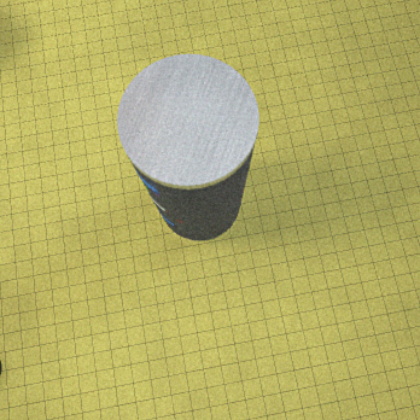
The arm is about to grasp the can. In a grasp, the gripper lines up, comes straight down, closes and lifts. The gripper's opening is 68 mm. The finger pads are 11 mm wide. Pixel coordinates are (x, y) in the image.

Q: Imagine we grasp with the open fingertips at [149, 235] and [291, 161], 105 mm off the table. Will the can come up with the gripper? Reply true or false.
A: false
